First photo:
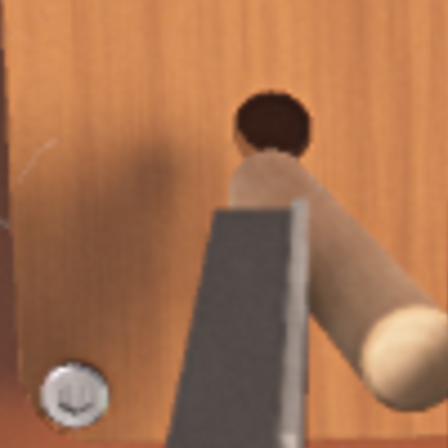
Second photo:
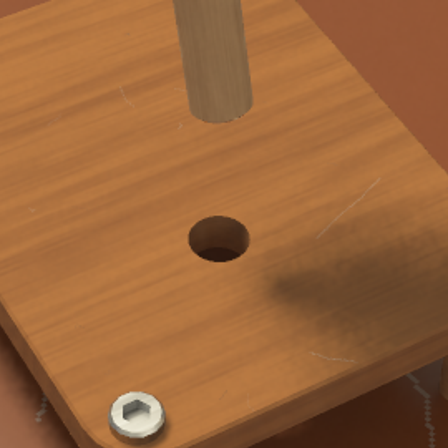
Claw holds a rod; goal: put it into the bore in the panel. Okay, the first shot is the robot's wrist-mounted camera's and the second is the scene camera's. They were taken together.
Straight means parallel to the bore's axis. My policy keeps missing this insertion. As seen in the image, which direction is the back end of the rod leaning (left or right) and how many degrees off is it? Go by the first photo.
Right, 14 degrees

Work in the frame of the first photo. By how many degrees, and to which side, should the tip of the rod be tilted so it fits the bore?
14° to the right
